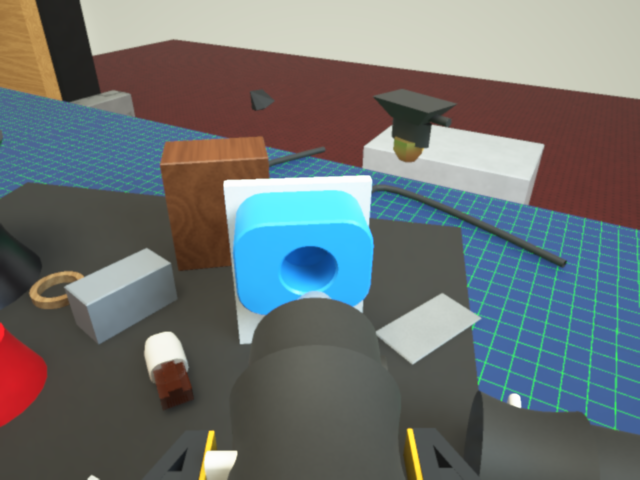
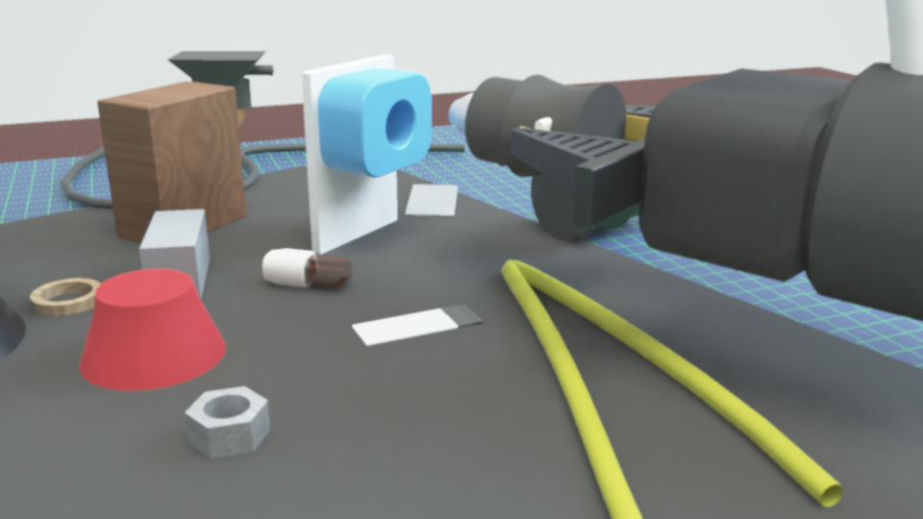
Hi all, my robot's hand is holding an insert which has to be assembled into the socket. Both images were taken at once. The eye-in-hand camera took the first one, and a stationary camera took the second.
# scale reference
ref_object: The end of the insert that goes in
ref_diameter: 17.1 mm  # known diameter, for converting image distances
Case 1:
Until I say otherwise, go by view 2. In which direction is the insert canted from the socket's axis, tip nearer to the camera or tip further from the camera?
further
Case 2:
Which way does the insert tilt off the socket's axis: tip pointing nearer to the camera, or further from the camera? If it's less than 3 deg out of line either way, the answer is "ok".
further
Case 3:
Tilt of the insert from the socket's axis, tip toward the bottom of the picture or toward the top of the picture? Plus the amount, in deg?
up, 1 deg
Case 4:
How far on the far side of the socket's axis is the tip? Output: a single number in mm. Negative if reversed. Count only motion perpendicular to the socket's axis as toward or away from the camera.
-3.0
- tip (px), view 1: (314, 304)
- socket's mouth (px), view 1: (308, 271)
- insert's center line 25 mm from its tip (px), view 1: (315, 371)
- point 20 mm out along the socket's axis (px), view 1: (313, 308)
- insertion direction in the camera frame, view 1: [-0.12, -0.52, 0.85]
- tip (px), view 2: (457, 113)
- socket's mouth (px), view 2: (401, 124)
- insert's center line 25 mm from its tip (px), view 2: (508, 122)
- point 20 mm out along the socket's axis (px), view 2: (440, 131)
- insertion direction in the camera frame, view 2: [-0.83, -0.21, 0.51]
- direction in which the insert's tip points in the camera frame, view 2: [-0.78, -0.24, 0.58]
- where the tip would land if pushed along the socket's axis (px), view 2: (399, 104)
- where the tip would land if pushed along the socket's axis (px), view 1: (306, 250)
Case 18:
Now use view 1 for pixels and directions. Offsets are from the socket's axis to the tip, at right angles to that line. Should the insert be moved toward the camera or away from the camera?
away from the camera
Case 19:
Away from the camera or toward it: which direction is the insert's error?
Toward the camera.
